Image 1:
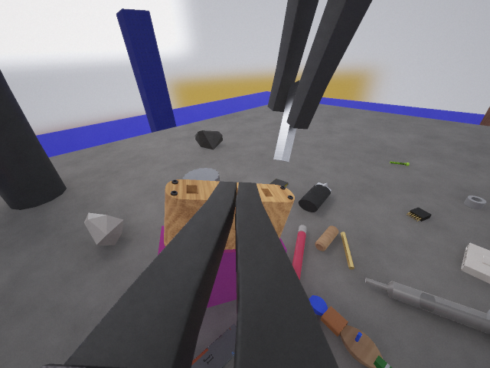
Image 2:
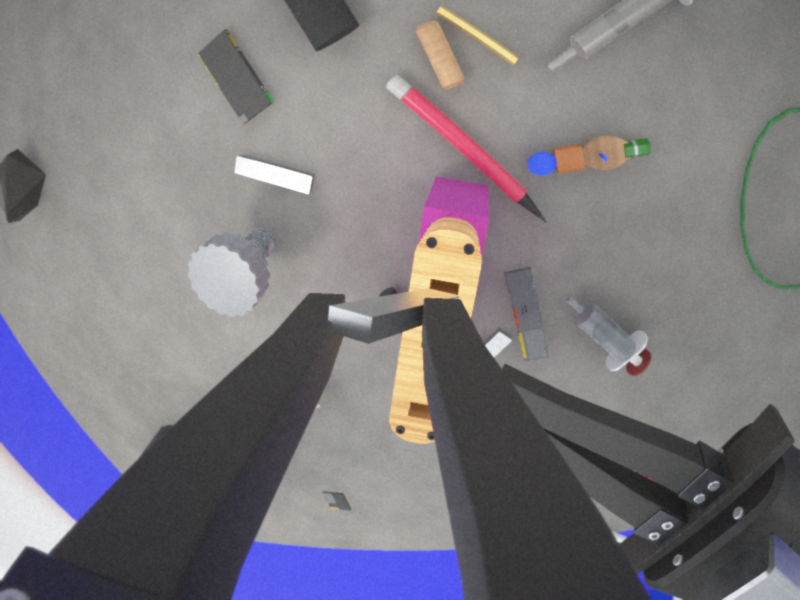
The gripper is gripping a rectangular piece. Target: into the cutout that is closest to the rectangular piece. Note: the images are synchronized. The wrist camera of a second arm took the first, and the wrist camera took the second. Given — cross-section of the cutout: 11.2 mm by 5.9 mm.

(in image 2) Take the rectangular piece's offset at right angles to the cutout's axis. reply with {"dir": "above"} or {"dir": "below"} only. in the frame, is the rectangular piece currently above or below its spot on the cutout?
{"dir": "above"}
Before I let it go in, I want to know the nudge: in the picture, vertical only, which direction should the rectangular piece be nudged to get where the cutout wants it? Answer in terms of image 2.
Down
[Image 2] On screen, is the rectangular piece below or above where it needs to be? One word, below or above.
above
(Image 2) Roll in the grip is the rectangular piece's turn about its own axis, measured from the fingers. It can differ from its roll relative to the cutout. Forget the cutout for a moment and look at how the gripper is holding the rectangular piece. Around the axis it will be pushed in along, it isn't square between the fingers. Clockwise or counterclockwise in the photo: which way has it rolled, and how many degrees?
clockwise, 7 degrees
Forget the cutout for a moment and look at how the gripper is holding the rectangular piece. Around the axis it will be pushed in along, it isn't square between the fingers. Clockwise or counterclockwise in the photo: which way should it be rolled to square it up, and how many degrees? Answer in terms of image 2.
counterclockwise, 7 degrees
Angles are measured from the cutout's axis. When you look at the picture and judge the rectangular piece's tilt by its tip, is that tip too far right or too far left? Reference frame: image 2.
The tip is too far right.
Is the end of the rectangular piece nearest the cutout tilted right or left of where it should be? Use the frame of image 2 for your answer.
right
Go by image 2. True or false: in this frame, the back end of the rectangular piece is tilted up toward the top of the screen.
True
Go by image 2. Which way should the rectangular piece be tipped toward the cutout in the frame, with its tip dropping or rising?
rising
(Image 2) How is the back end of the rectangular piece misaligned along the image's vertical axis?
Tilted up
